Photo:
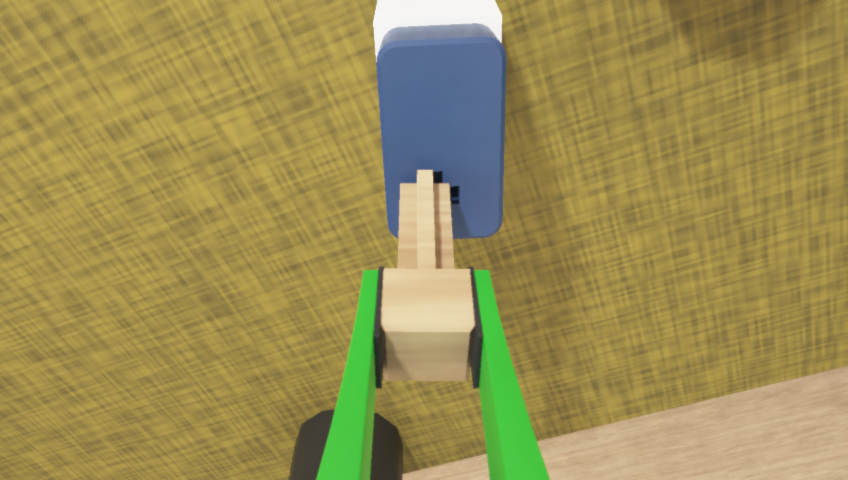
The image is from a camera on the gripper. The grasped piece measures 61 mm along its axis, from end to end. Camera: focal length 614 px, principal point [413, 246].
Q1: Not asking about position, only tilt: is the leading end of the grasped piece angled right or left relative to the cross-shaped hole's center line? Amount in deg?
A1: Right, 1 deg
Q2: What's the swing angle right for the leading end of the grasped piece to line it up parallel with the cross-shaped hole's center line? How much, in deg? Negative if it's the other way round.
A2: -1
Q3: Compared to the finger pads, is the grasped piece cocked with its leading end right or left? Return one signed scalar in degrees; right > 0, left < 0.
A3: 0
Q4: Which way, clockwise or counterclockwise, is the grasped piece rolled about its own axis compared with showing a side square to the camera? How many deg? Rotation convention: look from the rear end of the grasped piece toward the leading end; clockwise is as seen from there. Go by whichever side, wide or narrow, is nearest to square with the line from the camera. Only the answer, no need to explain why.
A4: Clockwise, 1 deg
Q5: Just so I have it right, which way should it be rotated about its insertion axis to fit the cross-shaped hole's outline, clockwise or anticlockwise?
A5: Anticlockwise
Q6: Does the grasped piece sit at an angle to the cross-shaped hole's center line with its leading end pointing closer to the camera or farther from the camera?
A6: Closer
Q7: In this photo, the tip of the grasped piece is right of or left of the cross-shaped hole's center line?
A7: Left
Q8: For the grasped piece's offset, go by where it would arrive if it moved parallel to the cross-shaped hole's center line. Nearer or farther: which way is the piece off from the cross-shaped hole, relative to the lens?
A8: Nearer
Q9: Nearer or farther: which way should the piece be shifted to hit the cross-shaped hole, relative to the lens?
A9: Farther
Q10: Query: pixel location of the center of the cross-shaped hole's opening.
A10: [433, 196]
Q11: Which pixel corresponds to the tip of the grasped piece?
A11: [424, 189]
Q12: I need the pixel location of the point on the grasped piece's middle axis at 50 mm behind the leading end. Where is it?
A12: [426, 320]
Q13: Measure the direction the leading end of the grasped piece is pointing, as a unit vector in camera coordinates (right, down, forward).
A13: [0.00, -0.68, 0.73]
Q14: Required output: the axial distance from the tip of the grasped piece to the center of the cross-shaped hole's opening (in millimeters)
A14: 3.0 mm
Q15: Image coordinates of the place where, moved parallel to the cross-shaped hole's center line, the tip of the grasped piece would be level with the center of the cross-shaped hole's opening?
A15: [424, 185]
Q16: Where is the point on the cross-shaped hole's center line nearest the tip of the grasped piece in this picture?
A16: [433, 200]
